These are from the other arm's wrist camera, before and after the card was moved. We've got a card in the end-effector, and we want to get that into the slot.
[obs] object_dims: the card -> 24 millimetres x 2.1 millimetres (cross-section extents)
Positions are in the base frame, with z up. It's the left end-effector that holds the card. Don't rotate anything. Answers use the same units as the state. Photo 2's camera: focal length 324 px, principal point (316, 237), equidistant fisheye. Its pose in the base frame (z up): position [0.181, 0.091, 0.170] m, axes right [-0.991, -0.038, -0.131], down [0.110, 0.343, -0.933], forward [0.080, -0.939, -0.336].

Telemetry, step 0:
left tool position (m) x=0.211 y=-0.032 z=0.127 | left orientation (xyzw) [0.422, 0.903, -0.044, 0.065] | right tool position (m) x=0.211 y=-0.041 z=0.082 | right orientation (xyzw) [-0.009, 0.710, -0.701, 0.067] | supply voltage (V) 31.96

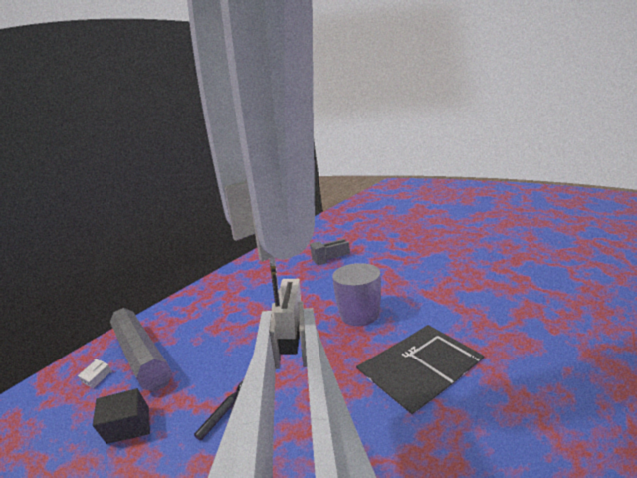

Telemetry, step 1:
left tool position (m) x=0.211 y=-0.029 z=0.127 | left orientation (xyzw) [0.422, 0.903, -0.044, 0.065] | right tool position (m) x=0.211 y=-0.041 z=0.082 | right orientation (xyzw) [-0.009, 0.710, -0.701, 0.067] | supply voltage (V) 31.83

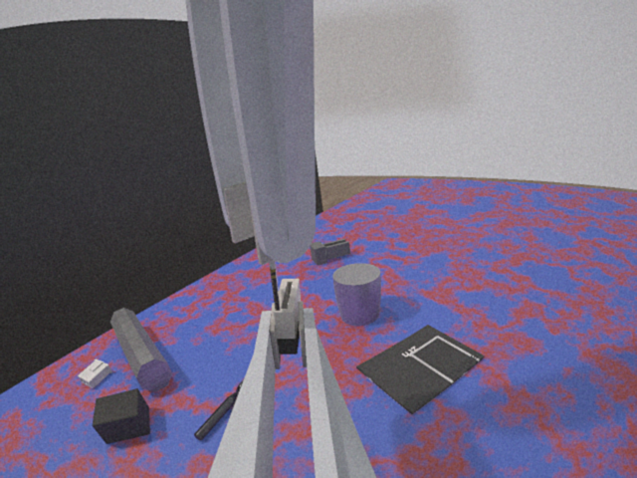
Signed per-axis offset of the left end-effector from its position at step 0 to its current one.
x=0.000 y=0.003 z=0.000

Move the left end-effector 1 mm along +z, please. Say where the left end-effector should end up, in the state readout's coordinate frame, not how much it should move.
x=0.211 y=-0.029 z=0.128
